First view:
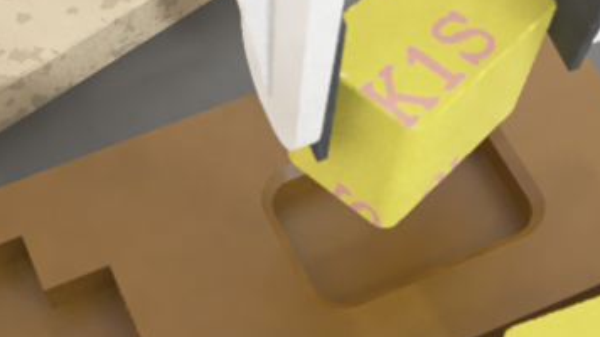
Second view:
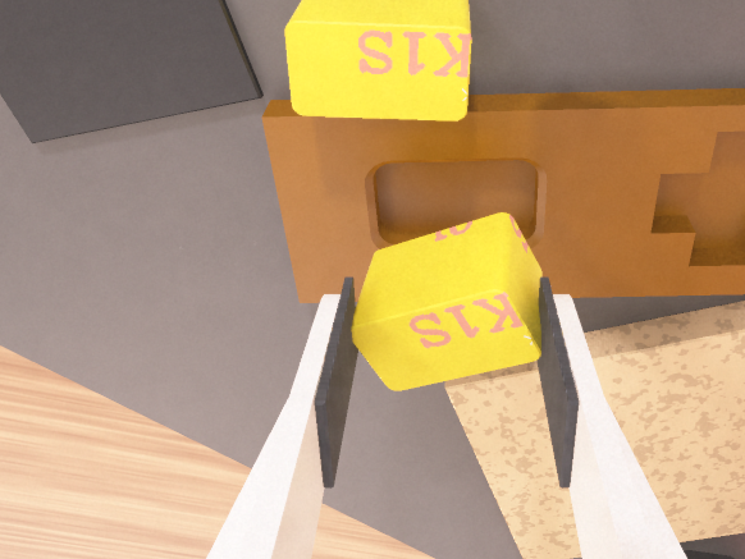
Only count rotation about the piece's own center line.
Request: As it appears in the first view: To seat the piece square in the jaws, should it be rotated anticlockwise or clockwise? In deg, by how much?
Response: clockwise, 26.6°

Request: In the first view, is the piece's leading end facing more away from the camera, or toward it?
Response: away

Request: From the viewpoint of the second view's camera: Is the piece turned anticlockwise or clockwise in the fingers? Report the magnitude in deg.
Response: anticlockwise, 26.6°
